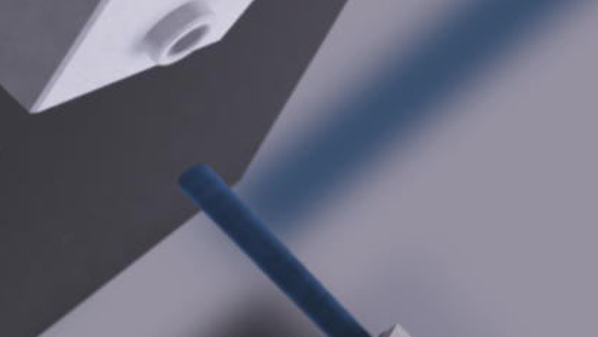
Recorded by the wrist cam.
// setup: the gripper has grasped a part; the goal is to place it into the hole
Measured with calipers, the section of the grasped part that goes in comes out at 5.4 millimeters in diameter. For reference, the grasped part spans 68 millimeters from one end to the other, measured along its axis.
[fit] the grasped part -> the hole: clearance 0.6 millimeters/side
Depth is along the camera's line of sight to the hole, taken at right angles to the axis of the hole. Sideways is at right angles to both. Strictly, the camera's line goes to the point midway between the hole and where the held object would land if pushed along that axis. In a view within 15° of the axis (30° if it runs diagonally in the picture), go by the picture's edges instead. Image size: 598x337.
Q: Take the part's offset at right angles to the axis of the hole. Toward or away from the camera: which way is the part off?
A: Away from the camera

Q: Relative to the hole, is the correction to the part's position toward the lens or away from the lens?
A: Toward the lens

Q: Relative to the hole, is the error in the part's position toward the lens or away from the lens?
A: Away from the lens

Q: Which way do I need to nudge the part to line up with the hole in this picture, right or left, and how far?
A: Right, 12.2 mm

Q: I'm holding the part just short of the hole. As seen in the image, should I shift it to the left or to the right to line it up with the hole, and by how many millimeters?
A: To the right, 12.2 mm

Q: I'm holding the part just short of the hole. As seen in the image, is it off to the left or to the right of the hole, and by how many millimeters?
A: To the left, 12.2 mm
